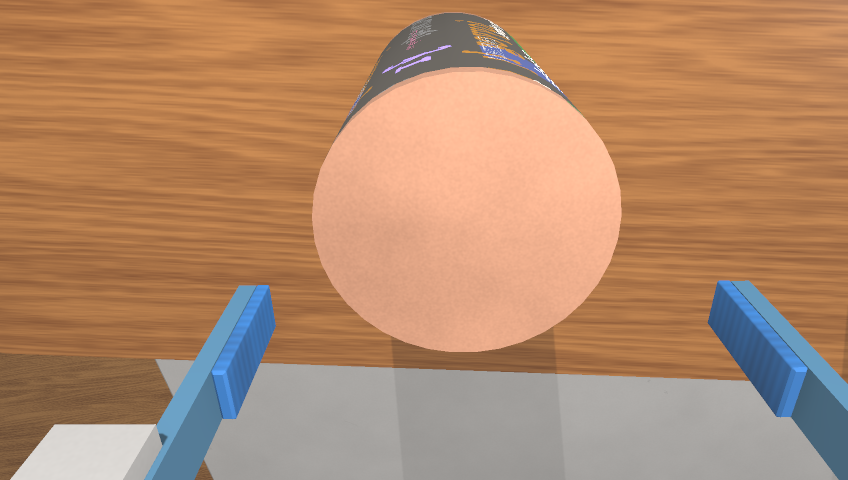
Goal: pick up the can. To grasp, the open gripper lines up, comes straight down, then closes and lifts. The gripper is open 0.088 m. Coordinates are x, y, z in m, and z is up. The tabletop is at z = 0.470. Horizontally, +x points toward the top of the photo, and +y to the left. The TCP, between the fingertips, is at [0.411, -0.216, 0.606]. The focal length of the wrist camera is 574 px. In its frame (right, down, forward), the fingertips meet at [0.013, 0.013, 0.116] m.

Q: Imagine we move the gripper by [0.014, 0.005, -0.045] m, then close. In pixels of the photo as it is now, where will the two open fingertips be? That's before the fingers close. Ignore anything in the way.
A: [292, 165] and [629, 160]

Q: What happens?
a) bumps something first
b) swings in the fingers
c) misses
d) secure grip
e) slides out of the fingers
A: d

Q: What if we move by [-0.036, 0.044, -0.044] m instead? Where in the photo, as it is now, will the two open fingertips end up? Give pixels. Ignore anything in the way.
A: [177, 325] and [470, 323]

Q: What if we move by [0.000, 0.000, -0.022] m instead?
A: [297, 253] and [670, 249]

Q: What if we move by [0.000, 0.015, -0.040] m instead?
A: [255, 222] and [588, 217]

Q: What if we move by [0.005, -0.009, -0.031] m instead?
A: [338, 218] and [697, 214]

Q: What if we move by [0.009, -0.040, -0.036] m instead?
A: [462, 197] and [818, 193]

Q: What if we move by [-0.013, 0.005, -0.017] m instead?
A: [276, 311] and [645, 308]

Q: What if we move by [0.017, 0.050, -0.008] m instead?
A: [30, 213] and [461, 207]
